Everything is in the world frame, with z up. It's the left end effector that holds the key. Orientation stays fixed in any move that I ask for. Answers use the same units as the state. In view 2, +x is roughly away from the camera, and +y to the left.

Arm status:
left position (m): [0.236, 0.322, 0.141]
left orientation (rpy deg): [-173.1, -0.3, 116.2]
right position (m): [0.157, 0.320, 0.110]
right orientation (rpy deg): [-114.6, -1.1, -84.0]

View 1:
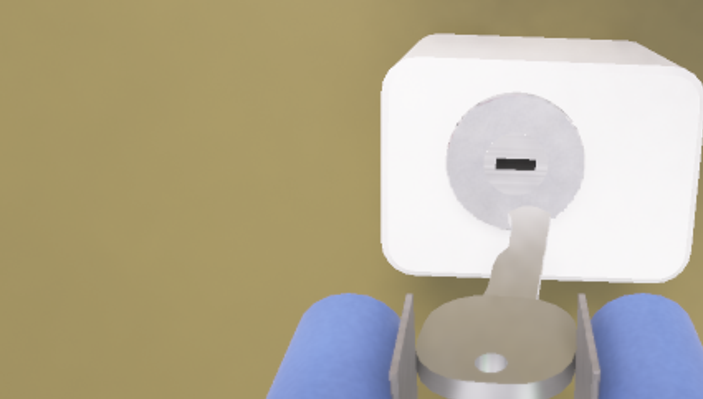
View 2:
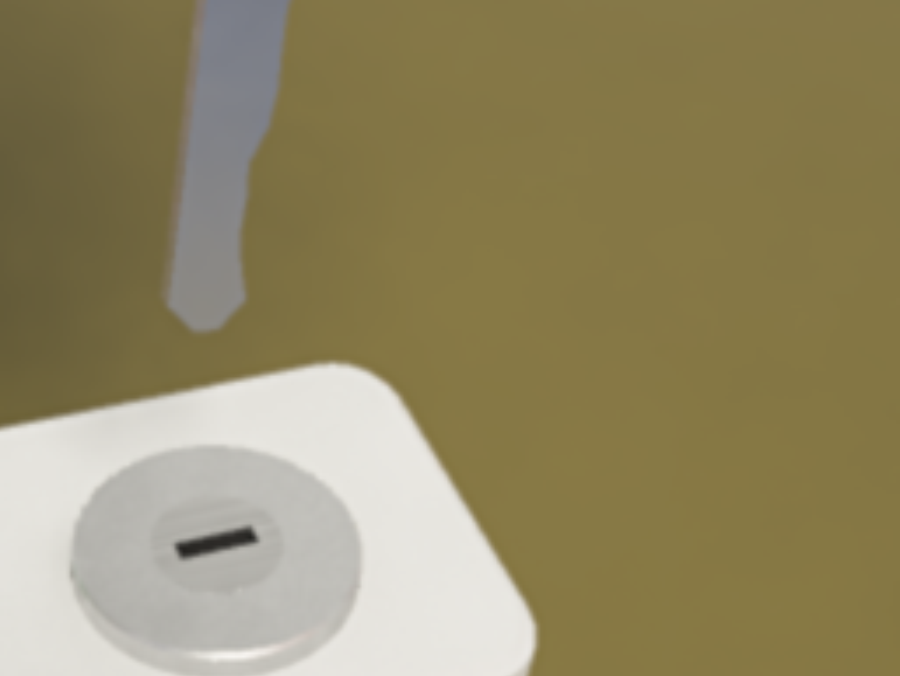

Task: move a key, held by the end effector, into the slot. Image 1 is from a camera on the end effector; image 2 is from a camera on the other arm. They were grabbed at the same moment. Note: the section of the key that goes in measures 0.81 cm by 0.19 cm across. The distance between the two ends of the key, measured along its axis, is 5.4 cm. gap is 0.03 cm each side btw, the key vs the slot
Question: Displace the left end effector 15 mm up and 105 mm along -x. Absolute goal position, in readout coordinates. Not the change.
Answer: [0.131, 0.322, 0.156]
